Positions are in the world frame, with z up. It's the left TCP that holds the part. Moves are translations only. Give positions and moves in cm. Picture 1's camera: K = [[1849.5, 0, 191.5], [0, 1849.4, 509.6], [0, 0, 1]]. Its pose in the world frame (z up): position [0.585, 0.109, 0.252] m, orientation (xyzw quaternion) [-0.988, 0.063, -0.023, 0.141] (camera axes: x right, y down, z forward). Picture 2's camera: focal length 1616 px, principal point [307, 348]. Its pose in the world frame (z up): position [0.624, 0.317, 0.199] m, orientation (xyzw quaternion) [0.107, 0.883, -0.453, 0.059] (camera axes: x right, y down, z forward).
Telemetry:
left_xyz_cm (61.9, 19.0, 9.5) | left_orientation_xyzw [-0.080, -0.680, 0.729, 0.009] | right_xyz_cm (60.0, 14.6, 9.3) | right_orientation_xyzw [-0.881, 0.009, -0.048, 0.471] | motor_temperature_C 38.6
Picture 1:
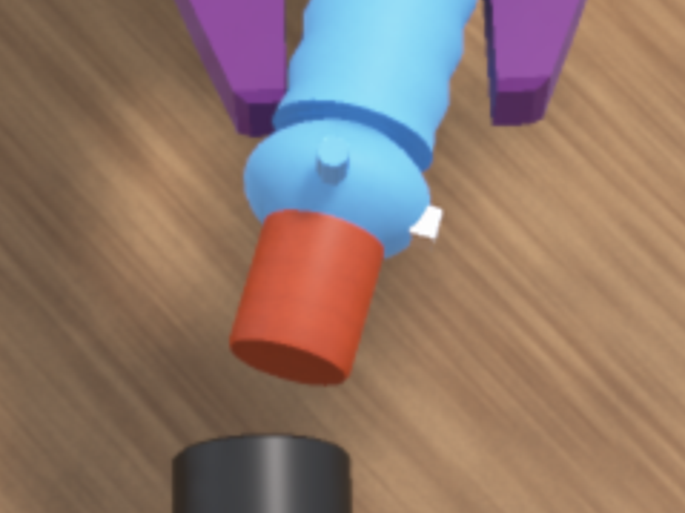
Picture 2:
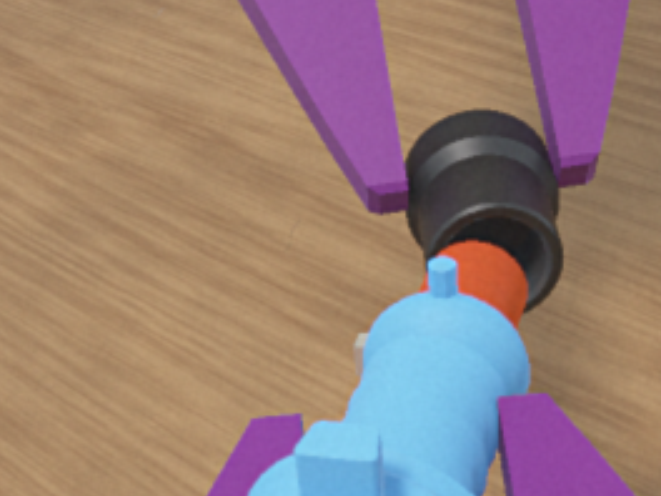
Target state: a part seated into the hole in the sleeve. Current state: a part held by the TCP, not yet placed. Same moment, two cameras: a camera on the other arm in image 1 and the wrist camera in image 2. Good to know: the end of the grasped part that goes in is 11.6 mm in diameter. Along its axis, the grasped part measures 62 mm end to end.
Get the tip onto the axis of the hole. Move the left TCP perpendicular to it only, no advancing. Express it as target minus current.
(-0.2, 0.0, -0.3)
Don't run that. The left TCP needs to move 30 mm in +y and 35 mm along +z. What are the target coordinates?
(61.9, 22.0, 13.0)
